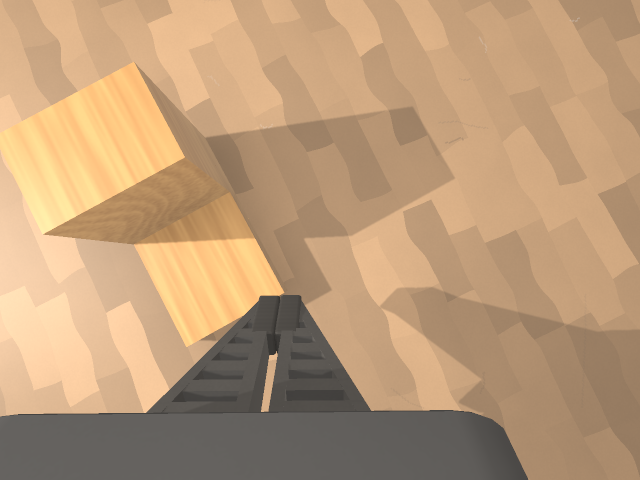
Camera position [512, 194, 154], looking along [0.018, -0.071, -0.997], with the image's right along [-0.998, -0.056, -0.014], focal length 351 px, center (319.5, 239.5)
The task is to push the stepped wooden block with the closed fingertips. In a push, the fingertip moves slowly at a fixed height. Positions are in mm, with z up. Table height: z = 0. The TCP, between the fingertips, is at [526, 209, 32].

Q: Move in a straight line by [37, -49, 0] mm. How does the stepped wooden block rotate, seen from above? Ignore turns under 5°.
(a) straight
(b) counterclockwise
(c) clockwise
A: b
